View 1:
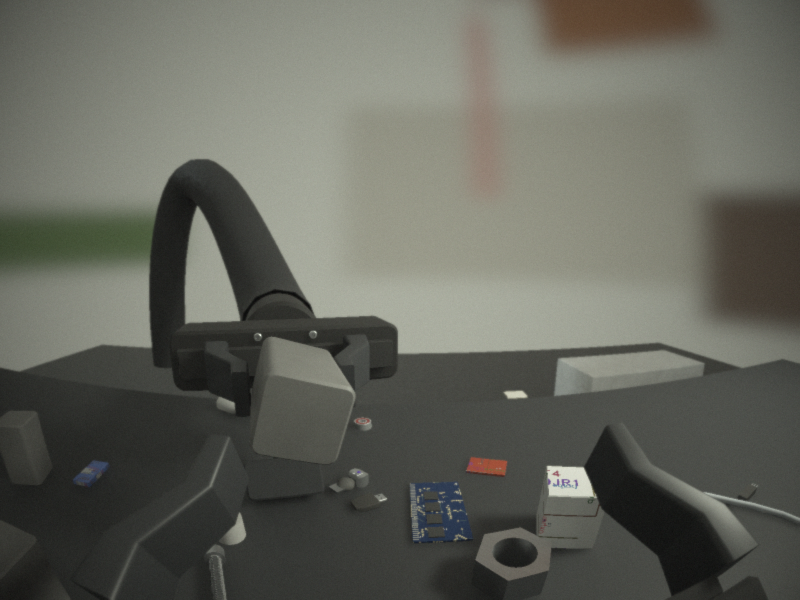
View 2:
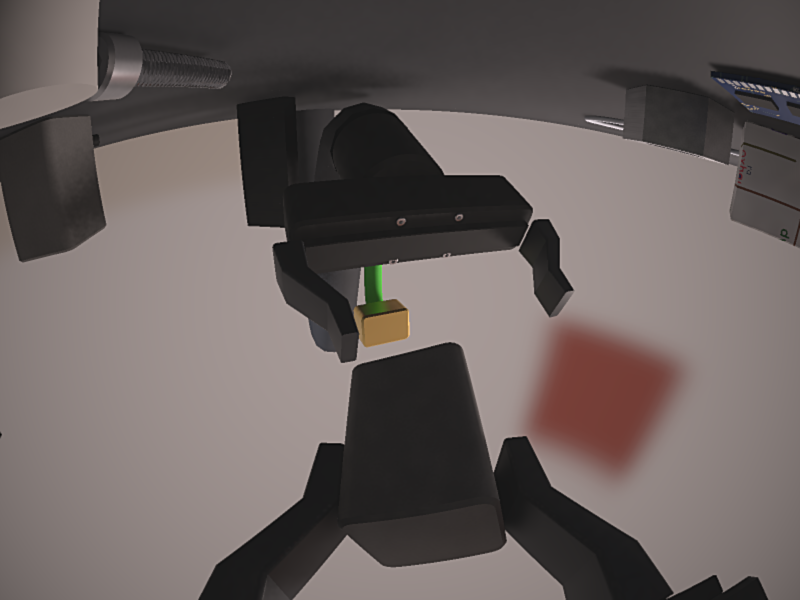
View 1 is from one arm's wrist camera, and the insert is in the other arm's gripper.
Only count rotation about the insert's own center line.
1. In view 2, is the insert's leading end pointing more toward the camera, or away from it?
away
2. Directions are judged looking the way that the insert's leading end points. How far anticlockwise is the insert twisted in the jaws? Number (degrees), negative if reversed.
+17
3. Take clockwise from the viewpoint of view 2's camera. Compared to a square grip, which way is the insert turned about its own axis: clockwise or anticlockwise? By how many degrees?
17 deg anticlockwise
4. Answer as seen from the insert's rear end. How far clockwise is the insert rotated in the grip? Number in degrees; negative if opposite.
-17
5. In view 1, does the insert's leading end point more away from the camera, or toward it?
toward
